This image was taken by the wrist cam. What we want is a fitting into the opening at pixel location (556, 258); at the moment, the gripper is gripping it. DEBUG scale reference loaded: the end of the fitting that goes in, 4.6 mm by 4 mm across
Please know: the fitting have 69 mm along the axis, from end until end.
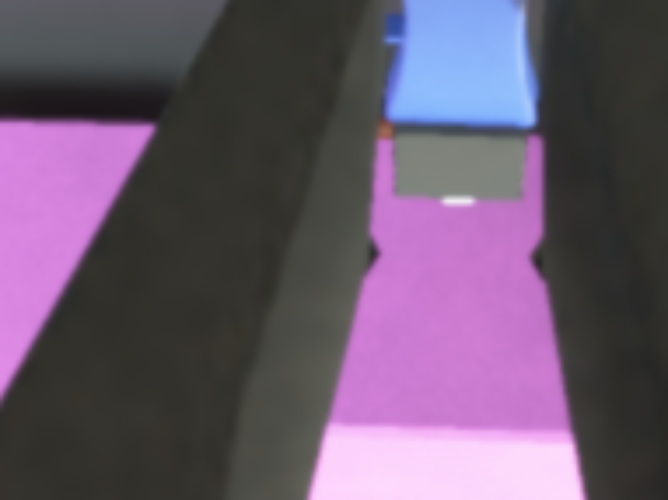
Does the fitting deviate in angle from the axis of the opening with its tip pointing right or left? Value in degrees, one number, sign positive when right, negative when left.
-1
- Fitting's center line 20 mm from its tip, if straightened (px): (455, 87)
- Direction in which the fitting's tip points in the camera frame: [-0.01, 0.48, 0.88]

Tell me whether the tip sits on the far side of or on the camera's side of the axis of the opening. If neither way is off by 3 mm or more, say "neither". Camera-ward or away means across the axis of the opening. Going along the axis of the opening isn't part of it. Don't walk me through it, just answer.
neither

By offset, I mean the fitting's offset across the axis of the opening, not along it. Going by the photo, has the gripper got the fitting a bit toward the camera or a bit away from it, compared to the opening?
A bit toward the camera, 2 mm.
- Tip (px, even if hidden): (458, 182)

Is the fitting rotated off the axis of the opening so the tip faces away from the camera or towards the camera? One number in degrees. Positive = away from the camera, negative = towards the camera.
0
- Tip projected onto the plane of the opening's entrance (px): (461, 273)
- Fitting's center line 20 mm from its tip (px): (461, 89)
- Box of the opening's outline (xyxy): [529, 234, 583, 282]
